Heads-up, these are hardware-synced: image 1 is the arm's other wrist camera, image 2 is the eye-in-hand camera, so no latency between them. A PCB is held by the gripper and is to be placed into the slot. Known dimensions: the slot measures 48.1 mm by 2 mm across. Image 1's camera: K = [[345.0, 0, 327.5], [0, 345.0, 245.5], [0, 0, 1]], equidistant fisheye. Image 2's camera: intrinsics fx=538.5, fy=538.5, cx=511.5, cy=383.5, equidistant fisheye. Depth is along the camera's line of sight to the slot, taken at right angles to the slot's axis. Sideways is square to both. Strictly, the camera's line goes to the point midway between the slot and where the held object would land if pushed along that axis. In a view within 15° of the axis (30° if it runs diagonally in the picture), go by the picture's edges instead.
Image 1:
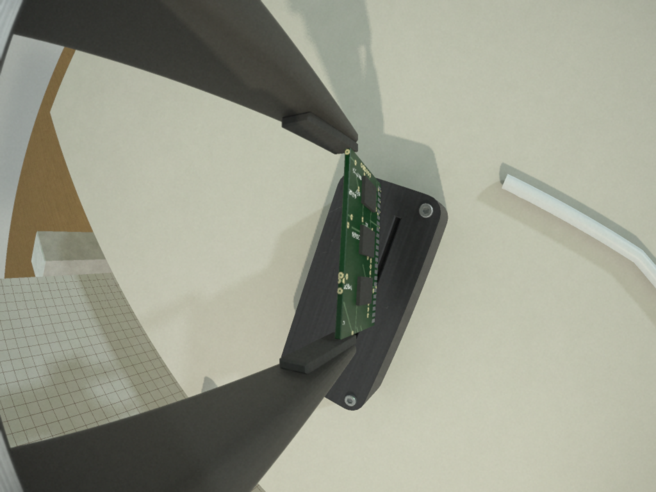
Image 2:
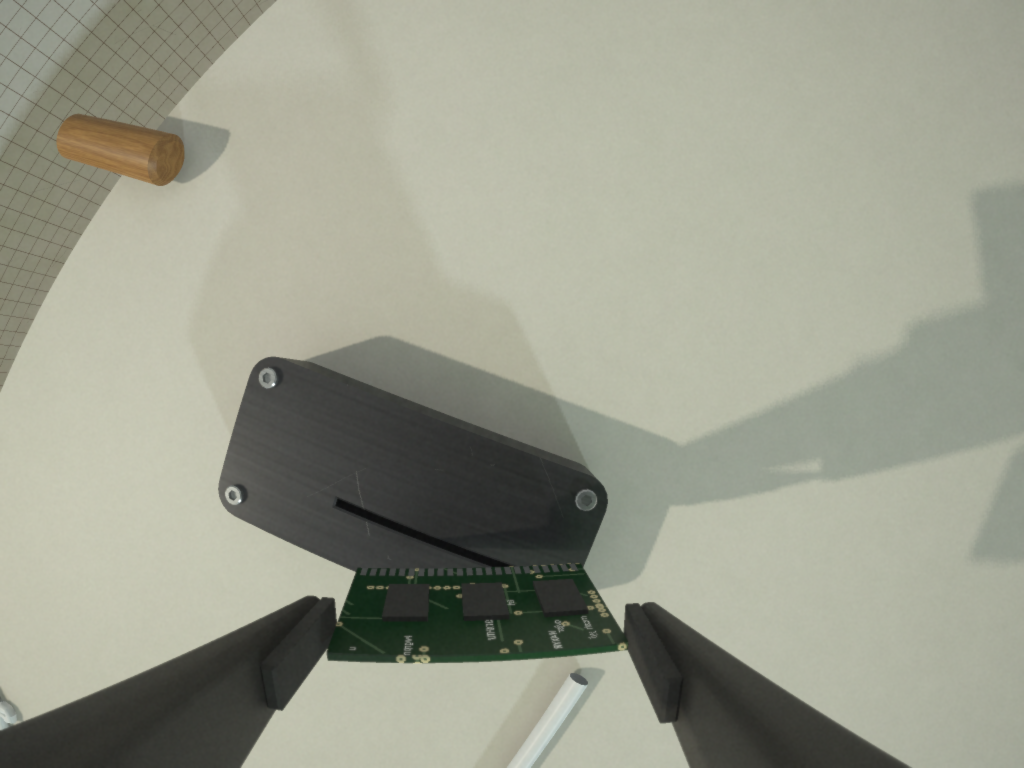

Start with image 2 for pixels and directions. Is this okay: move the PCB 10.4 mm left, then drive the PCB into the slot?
Not yet. Tilt the PCB's tail end 8 deg left and 2 deg towards the camera, pivoting on its leading end. Turn it 20 deg clockwise, as seen from its tail end. Then make that move, and push it straight in.

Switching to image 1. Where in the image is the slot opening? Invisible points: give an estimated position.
(375, 279)

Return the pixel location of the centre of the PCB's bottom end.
(376, 253)

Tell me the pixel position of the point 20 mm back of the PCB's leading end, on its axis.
(359, 247)

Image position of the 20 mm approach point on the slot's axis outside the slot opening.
(354, 285)

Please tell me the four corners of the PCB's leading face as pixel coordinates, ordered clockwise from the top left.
(376, 186), (380, 186), (374, 323), (370, 323)

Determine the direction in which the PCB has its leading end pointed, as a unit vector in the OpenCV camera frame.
[0.37, 0.11, 0.92]

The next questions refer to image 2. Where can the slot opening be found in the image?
(430, 540)

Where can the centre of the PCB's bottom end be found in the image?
(469, 570)

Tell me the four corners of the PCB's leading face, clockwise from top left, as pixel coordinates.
(359, 567), (578, 562), (577, 569), (360, 574)

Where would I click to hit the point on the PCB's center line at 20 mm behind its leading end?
(474, 616)

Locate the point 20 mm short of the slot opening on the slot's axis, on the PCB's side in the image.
(415, 568)

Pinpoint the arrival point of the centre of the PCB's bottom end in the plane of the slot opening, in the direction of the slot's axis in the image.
(473, 556)

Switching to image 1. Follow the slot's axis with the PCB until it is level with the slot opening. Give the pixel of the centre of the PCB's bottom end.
(385, 253)
